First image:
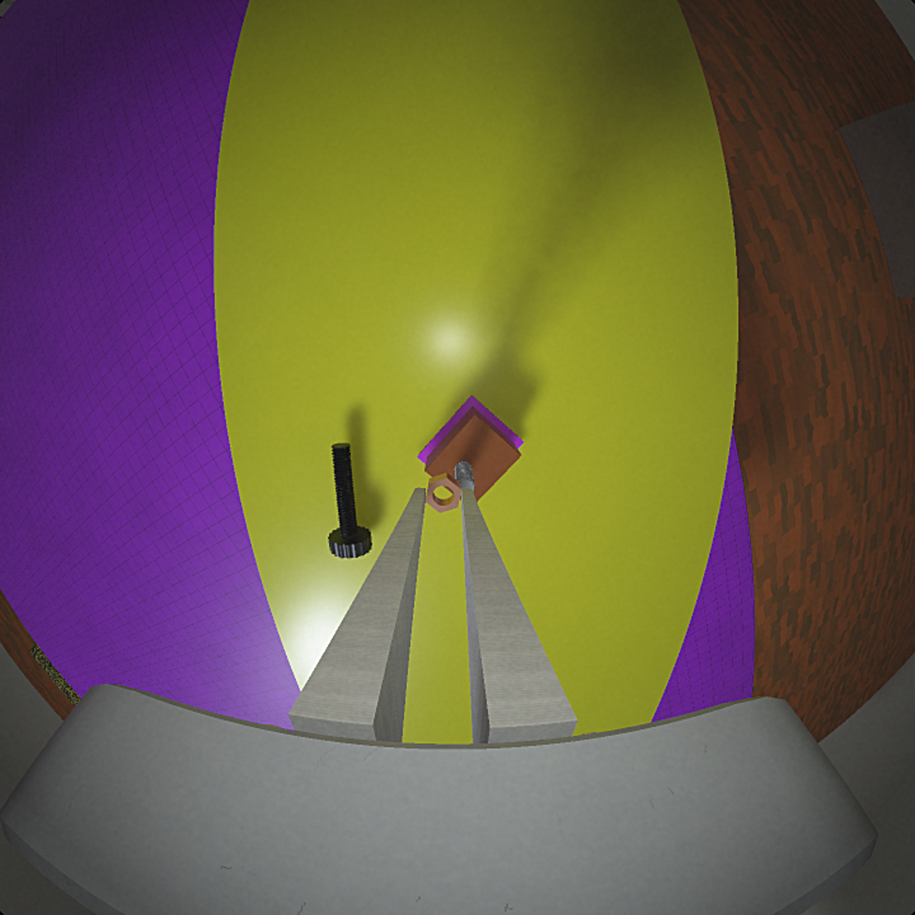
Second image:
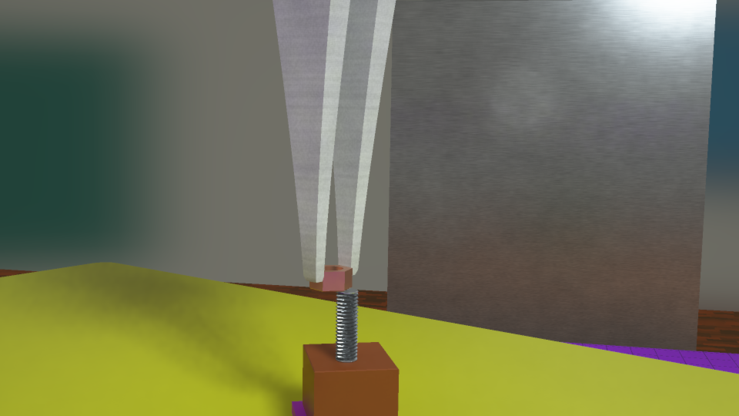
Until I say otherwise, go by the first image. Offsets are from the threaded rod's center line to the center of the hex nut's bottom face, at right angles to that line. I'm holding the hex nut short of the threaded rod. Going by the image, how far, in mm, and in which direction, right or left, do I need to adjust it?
9 mm, right
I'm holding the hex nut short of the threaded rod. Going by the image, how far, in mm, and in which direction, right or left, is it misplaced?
9 mm, left
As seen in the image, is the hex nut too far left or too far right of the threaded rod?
Too far left
